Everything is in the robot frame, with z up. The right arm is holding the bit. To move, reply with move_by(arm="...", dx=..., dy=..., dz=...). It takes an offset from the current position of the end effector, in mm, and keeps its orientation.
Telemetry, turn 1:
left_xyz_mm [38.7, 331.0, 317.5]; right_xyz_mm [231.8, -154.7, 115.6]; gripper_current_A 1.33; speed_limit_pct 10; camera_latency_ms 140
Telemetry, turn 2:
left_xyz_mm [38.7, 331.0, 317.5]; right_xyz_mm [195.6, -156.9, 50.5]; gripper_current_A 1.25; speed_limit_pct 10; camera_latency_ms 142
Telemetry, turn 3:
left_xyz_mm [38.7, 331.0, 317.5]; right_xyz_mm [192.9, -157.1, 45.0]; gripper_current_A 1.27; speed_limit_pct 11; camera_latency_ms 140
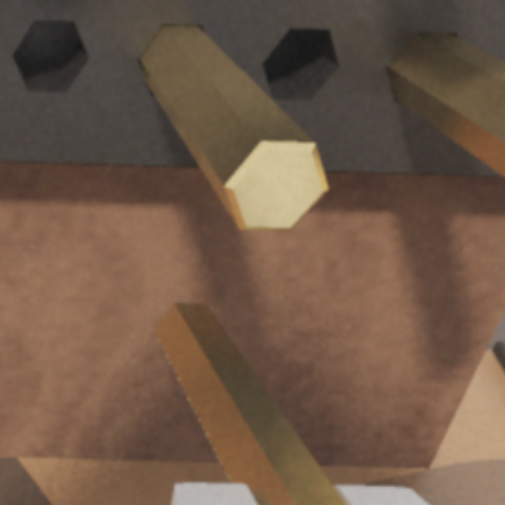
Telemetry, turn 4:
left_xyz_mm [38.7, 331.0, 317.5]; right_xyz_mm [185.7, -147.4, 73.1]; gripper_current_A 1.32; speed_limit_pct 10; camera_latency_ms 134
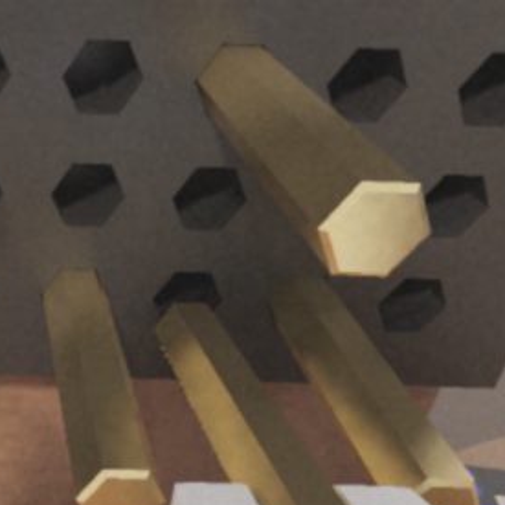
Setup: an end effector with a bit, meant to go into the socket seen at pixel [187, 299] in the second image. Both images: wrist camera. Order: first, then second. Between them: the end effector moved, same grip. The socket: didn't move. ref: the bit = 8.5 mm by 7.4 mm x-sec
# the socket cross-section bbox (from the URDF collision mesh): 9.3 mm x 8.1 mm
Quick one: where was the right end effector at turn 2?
[195.6, -156.9, 50.5]
